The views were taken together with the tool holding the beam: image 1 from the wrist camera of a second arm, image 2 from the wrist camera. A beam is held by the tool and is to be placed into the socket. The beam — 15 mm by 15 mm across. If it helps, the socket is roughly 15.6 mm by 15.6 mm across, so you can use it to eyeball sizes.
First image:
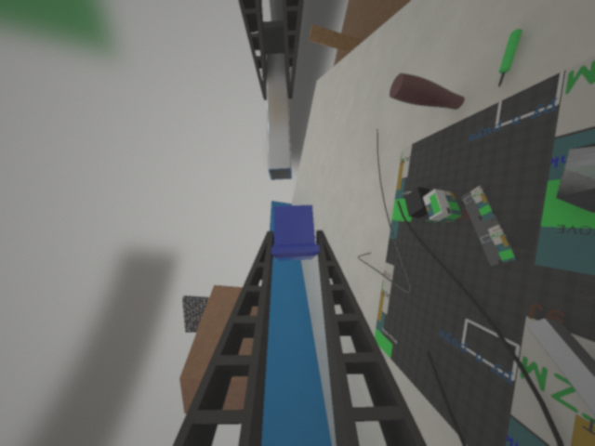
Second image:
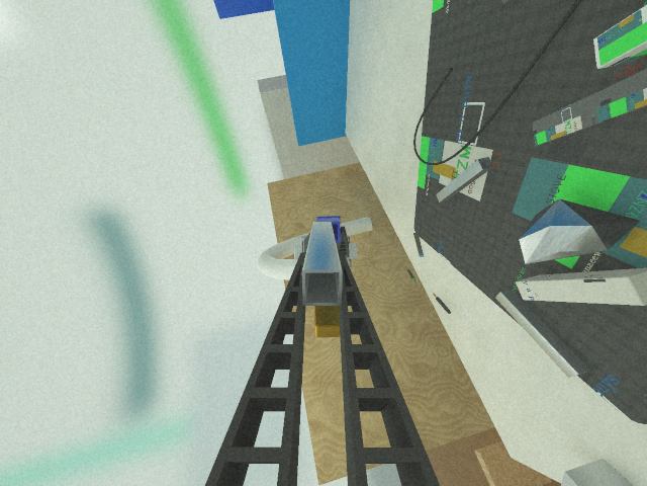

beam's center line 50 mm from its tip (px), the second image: (322, 249)
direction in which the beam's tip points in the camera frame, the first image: [0.05, 0.96, -0.26]
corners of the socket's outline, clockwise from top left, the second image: (320, 224), (337, 224), (337, 240), (321, 240)

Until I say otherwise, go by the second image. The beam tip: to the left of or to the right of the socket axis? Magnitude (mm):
left, 7 mm

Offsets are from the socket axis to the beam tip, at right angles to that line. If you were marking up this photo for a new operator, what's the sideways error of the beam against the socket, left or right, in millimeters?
Left, 7 mm
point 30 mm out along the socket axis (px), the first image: (290, 166)
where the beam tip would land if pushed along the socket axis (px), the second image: (322, 223)
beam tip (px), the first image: (280, 174)
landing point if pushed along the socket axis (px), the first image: (282, 216)
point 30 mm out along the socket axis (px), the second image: (330, 240)

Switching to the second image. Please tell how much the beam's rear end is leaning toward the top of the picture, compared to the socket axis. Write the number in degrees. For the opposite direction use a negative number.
0.0

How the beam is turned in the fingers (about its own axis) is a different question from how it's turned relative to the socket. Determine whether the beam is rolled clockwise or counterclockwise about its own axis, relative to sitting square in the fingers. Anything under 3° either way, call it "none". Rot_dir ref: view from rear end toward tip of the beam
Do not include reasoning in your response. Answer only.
none

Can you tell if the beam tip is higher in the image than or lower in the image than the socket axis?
higher

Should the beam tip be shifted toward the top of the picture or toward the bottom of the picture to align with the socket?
down
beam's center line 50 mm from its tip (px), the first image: (278, 113)
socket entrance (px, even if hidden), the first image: (292, 211)
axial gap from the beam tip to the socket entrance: 29 mm
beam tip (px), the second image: (322, 230)
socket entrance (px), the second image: (329, 232)
